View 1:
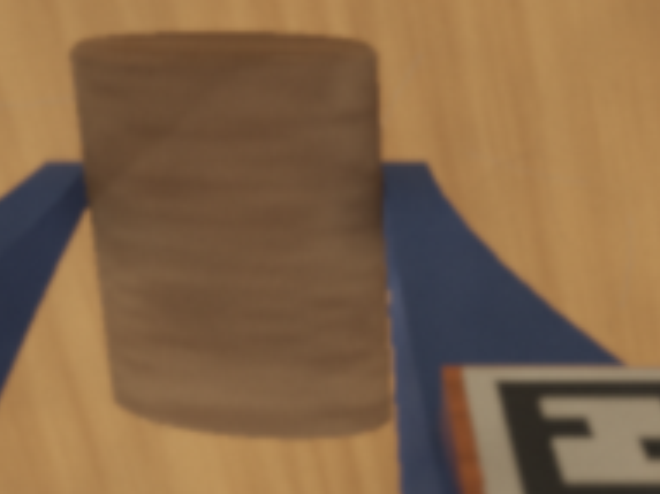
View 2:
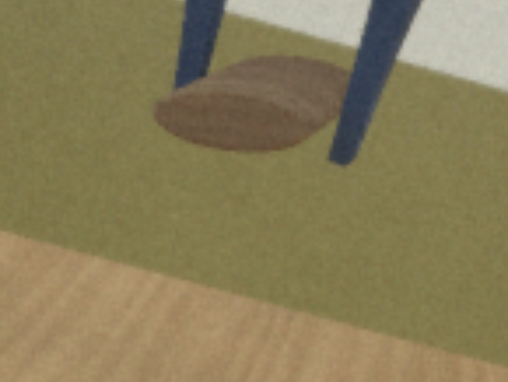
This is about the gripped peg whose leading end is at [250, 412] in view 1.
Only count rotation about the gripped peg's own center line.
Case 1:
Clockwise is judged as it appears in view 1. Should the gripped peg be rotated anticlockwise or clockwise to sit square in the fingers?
anticlockwise
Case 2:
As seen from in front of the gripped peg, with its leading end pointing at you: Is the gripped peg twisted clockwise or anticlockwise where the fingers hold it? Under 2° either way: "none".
anticlockwise
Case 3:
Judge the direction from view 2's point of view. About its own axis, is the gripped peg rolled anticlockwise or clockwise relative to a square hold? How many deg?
14° anticlockwise
